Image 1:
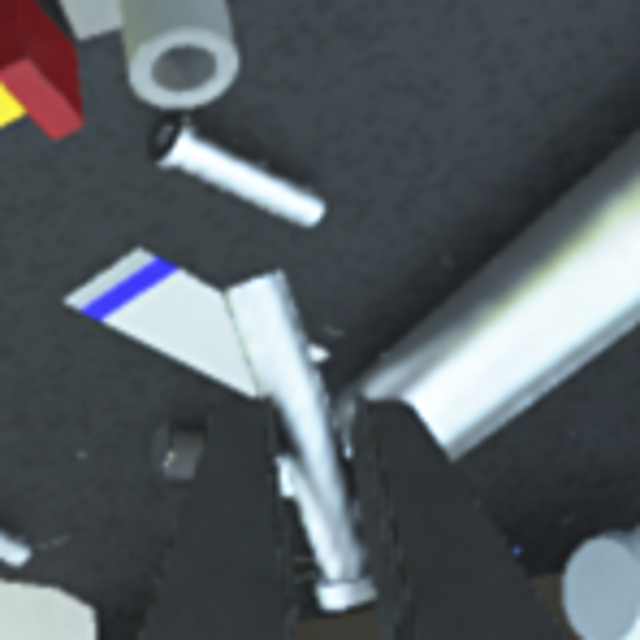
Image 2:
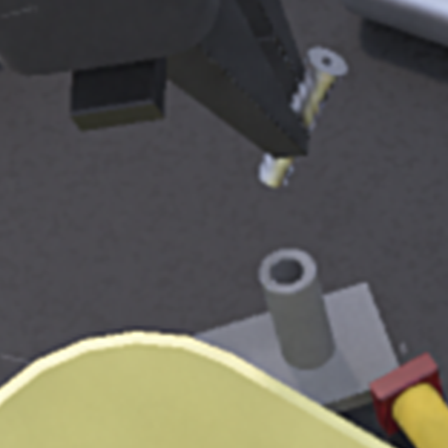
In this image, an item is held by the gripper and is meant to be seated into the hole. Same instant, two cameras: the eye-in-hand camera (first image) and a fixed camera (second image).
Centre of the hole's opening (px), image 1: (183, 71)
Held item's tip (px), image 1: (251, 283)
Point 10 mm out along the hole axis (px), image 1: (195, 136)
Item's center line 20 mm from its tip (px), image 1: (320, 473)
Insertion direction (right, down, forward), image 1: [-0.09, -0.79, 0.61]
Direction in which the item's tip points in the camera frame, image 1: [-0.33, -0.94, 0.10]
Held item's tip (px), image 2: (271, 176)
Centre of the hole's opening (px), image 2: (287, 270)
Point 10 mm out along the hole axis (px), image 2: (279, 243)
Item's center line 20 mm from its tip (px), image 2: (306, 105)
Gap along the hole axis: 29 mm
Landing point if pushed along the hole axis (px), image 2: (293, 258)
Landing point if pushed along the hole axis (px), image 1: (211, 77)

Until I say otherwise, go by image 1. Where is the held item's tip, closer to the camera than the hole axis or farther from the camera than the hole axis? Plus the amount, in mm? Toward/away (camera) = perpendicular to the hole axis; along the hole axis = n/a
2 mm farther

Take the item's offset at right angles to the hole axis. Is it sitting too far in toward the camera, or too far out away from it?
Too far out away from it

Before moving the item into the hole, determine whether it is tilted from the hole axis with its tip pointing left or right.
Left

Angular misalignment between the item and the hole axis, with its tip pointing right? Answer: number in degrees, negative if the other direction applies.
-9

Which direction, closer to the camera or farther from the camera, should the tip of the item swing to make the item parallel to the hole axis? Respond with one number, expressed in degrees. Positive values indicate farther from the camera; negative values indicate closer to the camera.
33

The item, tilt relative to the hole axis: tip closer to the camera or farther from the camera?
Closer
